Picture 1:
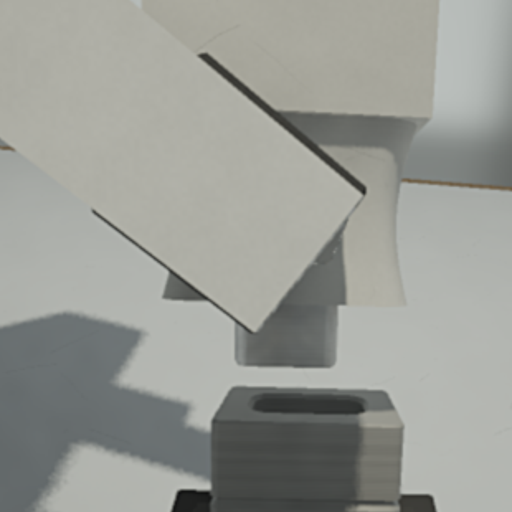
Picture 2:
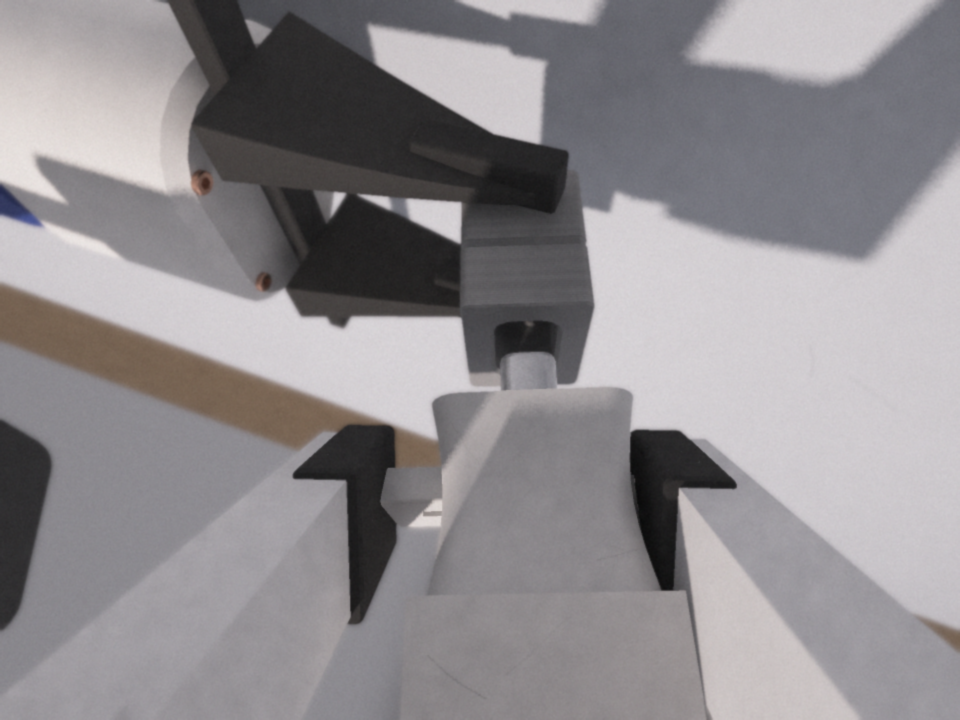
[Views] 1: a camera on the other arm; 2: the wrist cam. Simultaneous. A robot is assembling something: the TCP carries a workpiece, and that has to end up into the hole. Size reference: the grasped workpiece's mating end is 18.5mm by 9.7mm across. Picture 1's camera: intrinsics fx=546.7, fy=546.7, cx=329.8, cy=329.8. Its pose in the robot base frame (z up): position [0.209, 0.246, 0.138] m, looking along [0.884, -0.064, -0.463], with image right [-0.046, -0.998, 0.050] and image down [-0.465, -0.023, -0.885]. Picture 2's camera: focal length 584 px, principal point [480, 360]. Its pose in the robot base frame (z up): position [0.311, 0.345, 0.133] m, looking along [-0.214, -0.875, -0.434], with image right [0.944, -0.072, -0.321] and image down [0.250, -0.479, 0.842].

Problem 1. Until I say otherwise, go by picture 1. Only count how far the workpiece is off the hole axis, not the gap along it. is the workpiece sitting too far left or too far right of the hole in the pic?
too far left
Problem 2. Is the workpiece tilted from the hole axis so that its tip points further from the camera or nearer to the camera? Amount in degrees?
0 degrees
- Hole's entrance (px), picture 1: [308, 403]
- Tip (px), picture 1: [286, 362]
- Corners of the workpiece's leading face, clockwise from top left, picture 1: [240, 356], [331, 358], [334, 368], [235, 366]
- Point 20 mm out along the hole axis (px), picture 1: [312, 296]
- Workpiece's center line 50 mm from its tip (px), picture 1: [293, 76]
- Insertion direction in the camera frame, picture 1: [-0.04, 0.99, 0.14]
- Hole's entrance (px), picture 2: [525, 351]
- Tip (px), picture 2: [527, 375]
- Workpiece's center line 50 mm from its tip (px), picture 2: [543, 682]
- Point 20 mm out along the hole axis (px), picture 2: [530, 446]
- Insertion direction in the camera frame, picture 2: [-0.01, -0.88, 0.48]
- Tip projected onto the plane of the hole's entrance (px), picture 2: [525, 339]
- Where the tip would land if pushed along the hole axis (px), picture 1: [285, 402]
